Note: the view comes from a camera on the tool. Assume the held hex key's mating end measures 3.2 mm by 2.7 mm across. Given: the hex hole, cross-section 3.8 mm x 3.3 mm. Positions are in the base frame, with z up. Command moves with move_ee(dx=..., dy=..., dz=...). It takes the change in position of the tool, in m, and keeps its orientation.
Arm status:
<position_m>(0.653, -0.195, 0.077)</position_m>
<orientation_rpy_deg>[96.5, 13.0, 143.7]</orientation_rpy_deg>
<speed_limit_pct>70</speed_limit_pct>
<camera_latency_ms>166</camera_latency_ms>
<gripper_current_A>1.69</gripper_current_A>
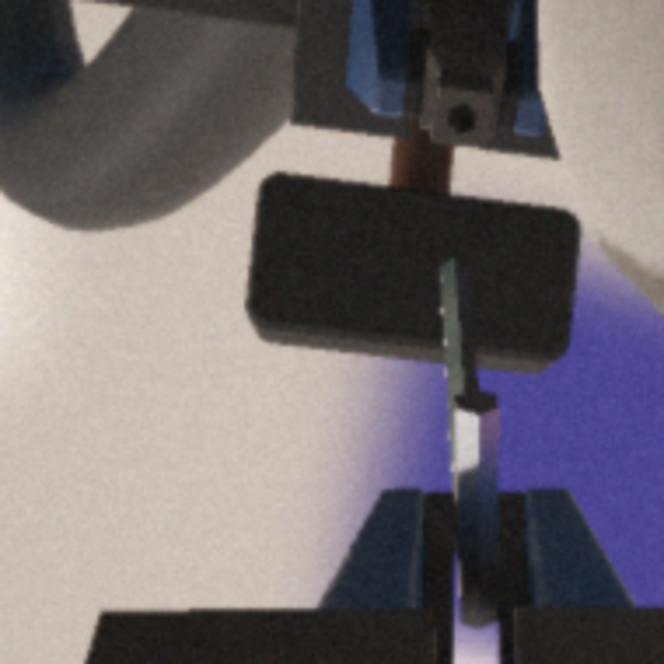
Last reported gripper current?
1.69 A

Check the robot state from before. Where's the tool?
(0.653, -0.195, 0.077)

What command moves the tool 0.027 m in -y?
move_ee(dx=0.000, dy=-0.027, dz=0.000)
